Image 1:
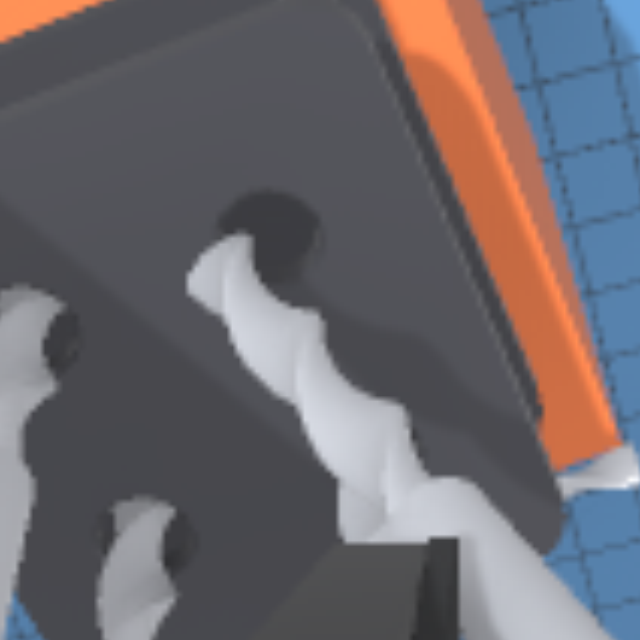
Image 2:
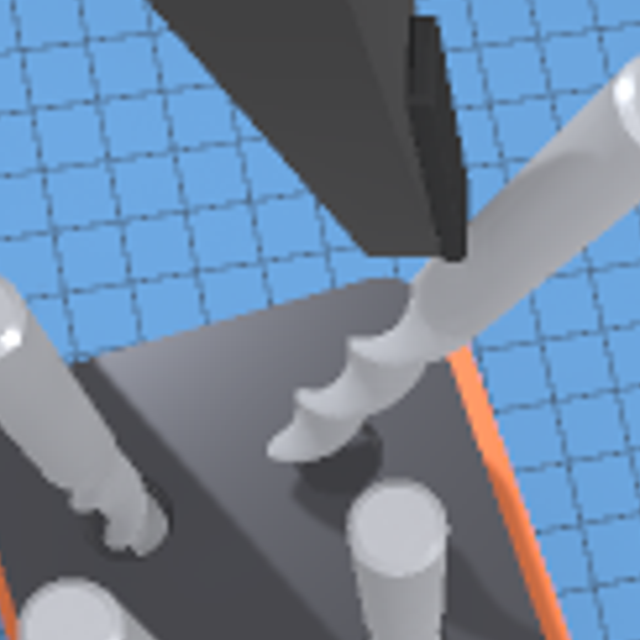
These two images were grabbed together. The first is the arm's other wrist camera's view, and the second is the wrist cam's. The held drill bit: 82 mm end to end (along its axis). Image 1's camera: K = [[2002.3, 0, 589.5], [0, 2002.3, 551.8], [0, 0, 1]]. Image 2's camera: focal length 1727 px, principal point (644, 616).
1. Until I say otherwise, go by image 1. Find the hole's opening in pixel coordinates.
(269, 240)
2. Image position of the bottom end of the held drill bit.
(218, 263)
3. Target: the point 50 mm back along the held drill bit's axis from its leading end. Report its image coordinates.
(466, 557)
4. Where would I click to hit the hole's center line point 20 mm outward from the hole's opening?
(267, 347)
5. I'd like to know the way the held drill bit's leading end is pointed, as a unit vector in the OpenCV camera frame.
[-0.45, -0.47, 0.76]
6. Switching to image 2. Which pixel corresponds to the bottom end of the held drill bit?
(295, 440)
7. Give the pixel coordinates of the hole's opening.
(338, 453)
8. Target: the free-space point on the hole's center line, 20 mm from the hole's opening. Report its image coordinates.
(328, 397)
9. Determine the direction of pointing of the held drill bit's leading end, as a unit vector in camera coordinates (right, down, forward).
[-0.45, 0.15, 0.88]
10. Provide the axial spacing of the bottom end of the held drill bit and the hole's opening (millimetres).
4 mm
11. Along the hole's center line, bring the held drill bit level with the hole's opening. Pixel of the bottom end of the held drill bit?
(298, 451)
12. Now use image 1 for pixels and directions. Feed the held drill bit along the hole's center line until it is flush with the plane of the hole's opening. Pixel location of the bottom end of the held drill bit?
(220, 242)
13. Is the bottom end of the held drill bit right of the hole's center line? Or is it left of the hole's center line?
Left
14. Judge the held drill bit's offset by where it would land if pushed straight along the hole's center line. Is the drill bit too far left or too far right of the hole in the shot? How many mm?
Left, 4 mm
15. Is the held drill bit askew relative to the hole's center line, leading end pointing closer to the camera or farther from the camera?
Farther
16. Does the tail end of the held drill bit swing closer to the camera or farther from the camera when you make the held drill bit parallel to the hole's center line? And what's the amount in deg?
Farther, 3°
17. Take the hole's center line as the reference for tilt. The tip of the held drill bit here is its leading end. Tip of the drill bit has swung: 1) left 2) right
1
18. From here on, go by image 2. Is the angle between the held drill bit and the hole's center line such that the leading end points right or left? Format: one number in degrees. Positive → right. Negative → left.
-19
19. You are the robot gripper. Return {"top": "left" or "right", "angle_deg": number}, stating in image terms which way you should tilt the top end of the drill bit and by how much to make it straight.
{"top": "left", "angle_deg": 19}
